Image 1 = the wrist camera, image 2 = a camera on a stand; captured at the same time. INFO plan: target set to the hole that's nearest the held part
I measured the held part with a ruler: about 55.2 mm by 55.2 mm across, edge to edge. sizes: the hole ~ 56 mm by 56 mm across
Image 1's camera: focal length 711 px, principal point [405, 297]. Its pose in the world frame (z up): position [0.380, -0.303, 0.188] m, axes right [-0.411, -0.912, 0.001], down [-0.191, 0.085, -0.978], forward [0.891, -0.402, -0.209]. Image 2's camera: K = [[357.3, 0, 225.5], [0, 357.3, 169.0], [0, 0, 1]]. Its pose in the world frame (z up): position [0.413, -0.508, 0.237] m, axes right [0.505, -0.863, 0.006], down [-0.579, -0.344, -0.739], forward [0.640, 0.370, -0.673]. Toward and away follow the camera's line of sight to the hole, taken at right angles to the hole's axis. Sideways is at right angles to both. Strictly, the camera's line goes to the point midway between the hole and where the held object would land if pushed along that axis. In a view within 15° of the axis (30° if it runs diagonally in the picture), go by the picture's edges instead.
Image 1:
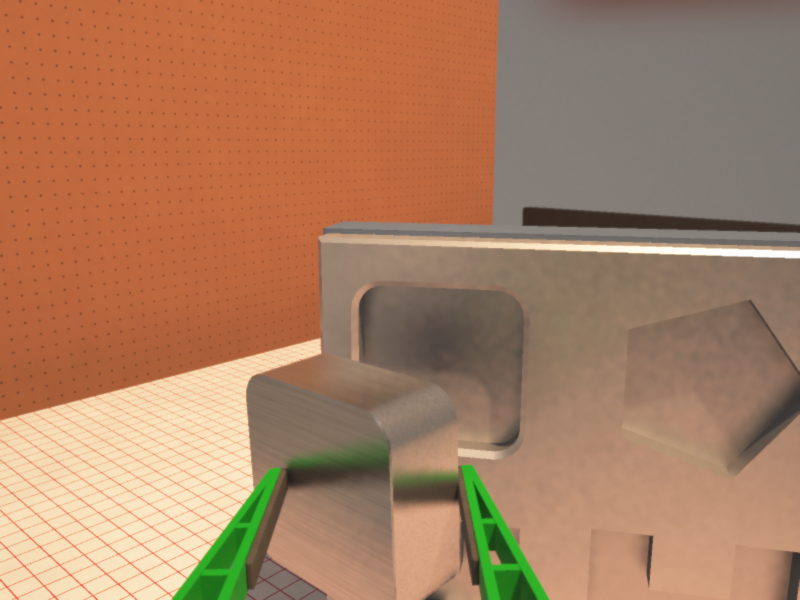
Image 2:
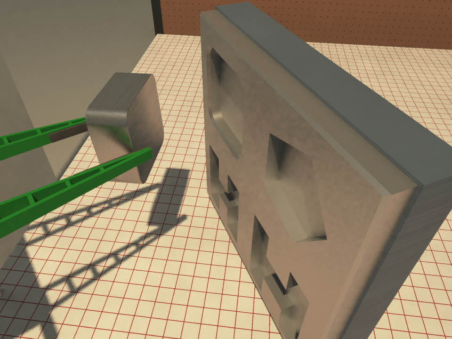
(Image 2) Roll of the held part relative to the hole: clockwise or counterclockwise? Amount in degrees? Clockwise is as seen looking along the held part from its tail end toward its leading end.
Counterclockwise, 1.0 degrees
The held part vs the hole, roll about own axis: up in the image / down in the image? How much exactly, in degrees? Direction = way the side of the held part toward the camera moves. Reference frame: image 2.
Up, 1.0 degrees
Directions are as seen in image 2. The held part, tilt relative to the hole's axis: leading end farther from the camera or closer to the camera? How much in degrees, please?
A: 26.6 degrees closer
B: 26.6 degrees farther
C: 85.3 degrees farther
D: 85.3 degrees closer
A
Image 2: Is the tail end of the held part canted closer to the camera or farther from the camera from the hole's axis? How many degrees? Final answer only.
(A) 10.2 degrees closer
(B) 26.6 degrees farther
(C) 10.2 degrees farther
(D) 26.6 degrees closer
B
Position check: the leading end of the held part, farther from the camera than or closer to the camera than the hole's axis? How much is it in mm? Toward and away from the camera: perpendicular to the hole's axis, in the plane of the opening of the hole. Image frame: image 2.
Farther, 11.9 mm
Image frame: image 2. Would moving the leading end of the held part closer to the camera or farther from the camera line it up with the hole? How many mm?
Closer, 11.9 mm
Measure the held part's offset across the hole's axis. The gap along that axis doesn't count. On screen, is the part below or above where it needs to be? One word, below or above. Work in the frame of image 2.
below
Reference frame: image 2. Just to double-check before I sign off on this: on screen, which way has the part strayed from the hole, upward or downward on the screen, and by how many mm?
Downward, 5.5 mm
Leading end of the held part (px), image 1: [381, 461]
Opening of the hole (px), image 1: [437, 370]
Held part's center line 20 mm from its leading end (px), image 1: [326, 488]
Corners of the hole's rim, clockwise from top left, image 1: [356, 285], [524, 292], [518, 456], [358, 441]
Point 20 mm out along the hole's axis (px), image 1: [425, 390]
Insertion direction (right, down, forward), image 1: [0.22, -0.20, 0.95]
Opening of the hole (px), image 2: [223, 103]
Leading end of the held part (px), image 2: [148, 128]
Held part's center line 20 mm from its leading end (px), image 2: [118, 127]
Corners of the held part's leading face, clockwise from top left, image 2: [153, 68], [165, 138], [142, 189], [124, 115]
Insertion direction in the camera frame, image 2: [0.92, -0.25, 0.29]
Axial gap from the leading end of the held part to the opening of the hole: 48.9 mm
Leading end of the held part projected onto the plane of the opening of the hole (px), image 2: [219, 112]
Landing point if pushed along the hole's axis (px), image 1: [417, 400]
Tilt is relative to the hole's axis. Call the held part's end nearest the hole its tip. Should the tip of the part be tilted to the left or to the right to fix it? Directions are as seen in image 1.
The tip should be tilted to the left.
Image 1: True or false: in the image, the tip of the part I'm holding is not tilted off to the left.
True
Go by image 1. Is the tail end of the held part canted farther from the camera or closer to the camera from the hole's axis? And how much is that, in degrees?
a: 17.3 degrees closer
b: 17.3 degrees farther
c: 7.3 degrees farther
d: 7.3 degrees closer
b
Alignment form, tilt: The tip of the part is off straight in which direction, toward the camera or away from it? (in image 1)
The tip is off straight by 17.3° toward the camera.
